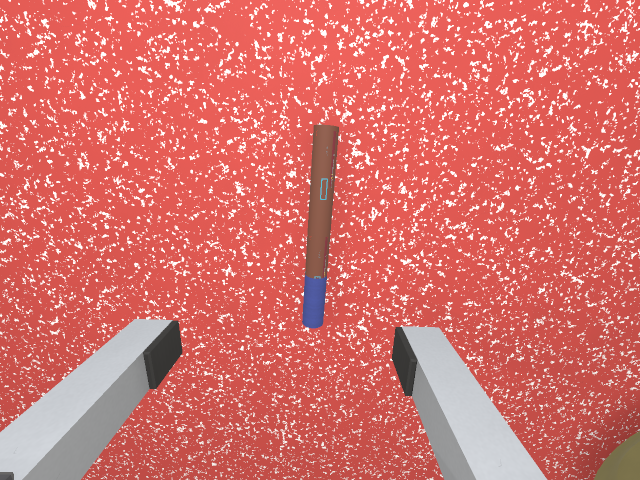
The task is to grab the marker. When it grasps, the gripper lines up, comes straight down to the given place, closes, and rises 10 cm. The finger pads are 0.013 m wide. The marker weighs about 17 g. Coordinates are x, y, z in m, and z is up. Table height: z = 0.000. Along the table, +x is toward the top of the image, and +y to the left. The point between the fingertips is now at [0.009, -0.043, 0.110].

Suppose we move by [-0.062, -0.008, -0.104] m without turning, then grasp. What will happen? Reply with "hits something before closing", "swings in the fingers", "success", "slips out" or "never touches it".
success

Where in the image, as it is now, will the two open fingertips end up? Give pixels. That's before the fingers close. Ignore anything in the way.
[269, 322] and [362, 324]

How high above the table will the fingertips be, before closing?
0.006 m

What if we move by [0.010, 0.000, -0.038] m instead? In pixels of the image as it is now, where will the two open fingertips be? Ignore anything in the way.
[218, 268] and [374, 272]

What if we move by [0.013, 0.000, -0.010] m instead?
[190, 289] and [388, 295]

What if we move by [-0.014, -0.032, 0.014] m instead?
[268, 405] and [504, 411]

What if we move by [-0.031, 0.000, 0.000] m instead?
[192, 406] and [387, 411]

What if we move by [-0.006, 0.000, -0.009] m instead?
[195, 334] and [385, 340]

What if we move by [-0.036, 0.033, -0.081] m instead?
[200, 307] and [309, 310]

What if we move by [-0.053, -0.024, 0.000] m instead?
[259, 451] and [442, 455]

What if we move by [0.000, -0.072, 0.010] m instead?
[398, 356] and [634, 363]
